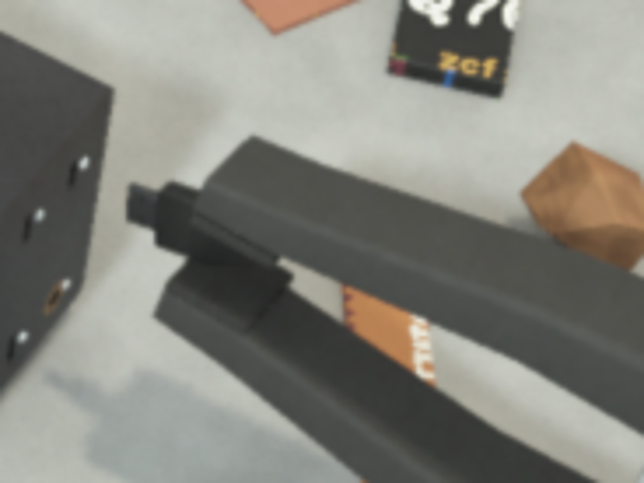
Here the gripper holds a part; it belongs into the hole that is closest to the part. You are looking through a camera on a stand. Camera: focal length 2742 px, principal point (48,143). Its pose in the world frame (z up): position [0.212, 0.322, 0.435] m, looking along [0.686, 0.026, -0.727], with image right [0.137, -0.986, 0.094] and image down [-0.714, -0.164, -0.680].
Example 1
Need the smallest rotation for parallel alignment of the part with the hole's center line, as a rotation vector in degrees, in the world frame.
[10, -4, -1]
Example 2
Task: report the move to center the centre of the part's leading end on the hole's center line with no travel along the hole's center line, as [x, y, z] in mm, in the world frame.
[-0.5, 0.2, -0.4]
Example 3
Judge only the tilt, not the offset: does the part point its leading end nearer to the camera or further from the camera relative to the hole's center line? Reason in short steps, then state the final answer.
If it were straight, the part would be seen about 75° from end-on
It's seen about 67° from end-on
Its tail end leans 75 - 67 = 8° nearer to the camera, so its leading end points further from the camera
=> Further
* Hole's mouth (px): (72,176)
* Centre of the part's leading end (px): (128,201)
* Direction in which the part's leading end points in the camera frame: [-0.86, -0.29, 0.43]
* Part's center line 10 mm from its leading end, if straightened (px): (174,225)
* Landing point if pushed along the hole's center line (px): (74,173)
